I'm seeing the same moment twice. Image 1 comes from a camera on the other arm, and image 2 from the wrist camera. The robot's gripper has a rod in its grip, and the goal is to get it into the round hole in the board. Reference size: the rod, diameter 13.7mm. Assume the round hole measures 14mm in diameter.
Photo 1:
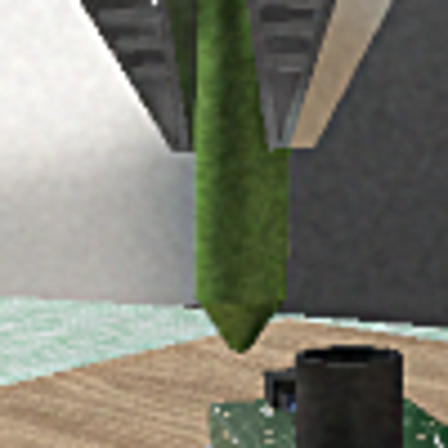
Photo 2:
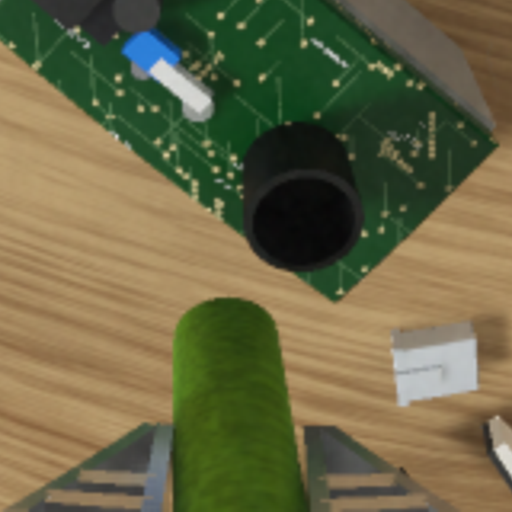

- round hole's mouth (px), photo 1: [348, 354]
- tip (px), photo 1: [239, 351]
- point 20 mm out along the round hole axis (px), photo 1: [346, 223]
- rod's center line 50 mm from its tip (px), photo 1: [245, 12]
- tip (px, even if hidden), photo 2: [223, 307]
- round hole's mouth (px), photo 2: [303, 222]
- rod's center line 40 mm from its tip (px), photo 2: [238, 496]
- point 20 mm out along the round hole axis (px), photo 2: [315, 298]
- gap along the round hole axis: 1.6 mm
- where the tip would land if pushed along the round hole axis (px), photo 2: [223, 301]
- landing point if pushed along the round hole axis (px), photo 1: [240, 361]
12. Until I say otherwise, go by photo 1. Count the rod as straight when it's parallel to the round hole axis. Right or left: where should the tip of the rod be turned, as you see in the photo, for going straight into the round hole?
right
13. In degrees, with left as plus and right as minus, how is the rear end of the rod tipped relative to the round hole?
-2°
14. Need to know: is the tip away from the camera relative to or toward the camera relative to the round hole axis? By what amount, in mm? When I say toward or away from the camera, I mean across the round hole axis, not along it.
toward, 4.1 mm
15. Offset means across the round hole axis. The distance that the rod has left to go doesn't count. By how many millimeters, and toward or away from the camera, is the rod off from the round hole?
4.1 mm toward the camera.
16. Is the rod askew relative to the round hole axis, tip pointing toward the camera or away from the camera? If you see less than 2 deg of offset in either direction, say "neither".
neither
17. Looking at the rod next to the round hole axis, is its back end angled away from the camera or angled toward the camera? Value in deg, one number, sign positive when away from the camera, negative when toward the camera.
-1
